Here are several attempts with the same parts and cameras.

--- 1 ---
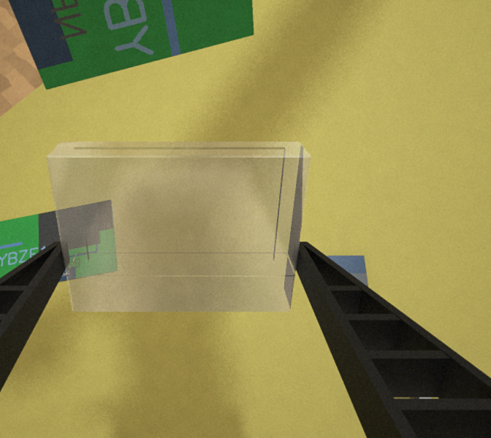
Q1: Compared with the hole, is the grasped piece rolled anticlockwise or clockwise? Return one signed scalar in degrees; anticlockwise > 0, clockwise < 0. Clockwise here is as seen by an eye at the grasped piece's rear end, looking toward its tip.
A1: 14

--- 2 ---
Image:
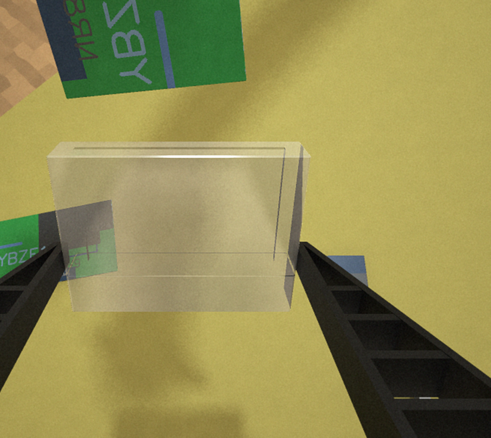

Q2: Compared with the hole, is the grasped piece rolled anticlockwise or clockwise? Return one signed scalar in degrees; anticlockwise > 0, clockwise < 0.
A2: -13

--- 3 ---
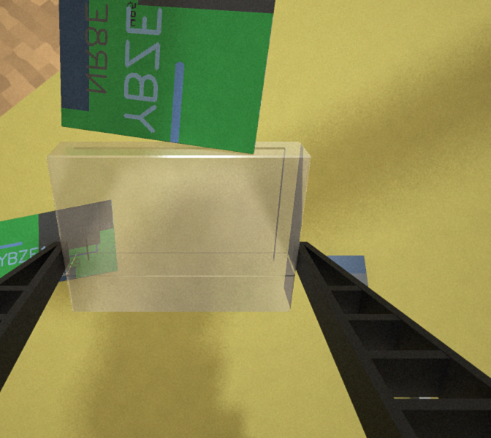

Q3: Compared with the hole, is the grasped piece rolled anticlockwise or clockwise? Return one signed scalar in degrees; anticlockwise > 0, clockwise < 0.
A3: -17

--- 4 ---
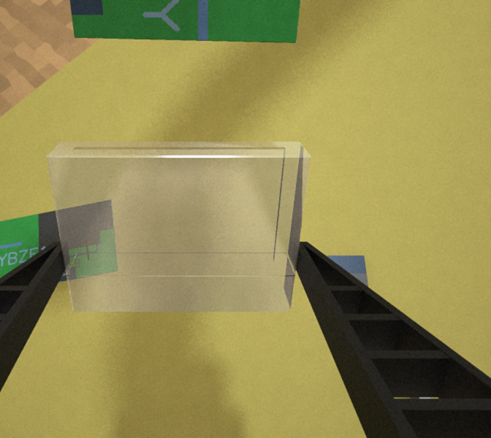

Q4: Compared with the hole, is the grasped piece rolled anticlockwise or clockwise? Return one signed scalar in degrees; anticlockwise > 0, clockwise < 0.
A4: -17

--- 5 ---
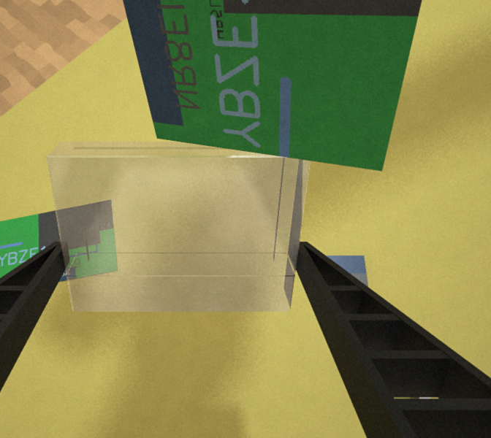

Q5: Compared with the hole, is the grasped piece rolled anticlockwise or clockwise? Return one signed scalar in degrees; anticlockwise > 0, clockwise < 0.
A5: -25

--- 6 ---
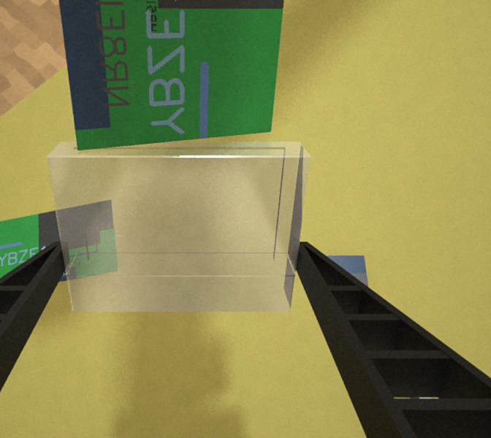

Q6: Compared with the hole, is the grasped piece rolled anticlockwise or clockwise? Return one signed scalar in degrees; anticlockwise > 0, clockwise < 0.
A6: 20
